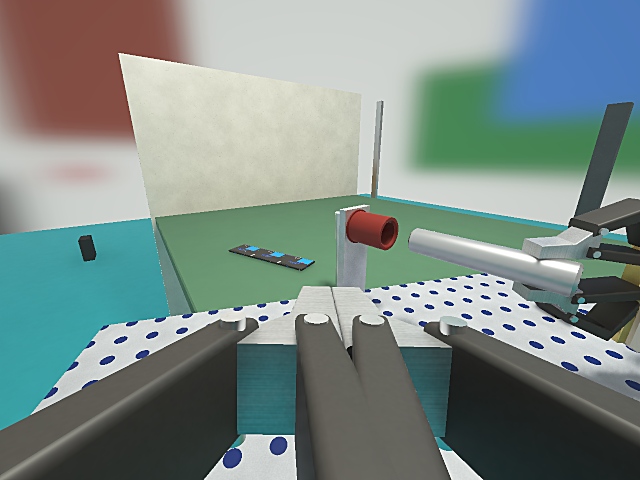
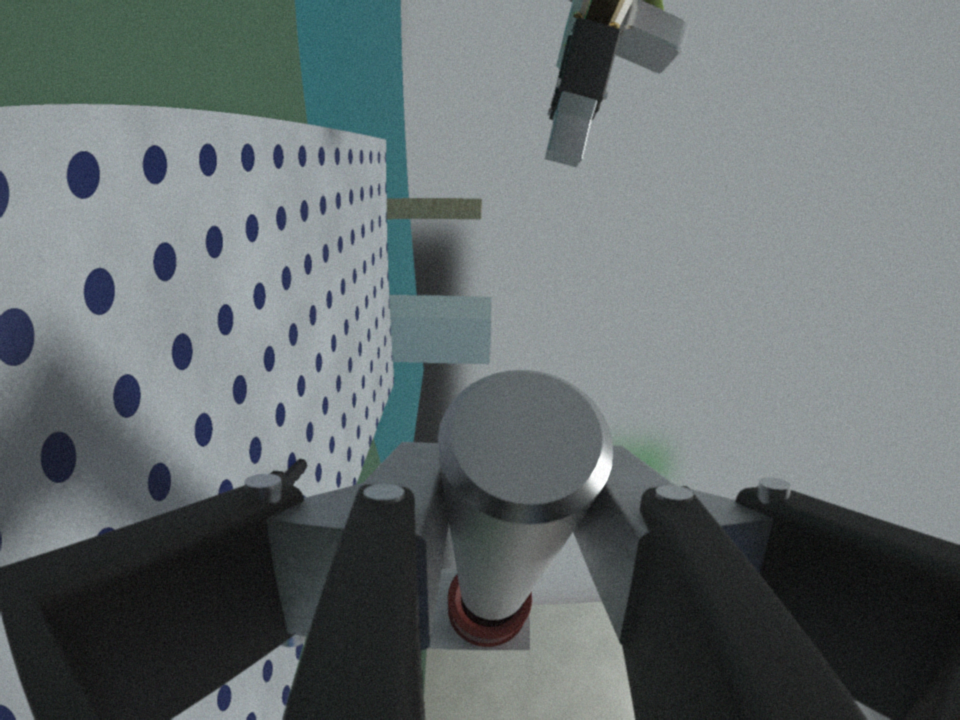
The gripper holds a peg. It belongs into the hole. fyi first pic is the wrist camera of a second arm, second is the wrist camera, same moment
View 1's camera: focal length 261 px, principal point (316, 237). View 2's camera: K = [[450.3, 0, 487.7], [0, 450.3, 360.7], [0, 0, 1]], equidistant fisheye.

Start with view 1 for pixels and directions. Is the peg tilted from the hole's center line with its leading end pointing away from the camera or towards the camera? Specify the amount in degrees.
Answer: away, 0.5°
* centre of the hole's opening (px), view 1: (389, 234)
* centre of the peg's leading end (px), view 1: (413, 239)
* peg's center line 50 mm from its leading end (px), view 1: (469, 253)
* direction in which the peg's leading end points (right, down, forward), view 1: [-0.66, -0.22, 0.72]
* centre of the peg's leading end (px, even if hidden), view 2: (493, 589)
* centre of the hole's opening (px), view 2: (490, 598)
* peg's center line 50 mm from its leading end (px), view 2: (500, 556)
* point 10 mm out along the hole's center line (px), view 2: (490, 594)
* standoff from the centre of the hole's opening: 26.5 mm
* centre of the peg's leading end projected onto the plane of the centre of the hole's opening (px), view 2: (490, 598)
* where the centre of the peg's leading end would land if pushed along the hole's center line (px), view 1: (389, 233)
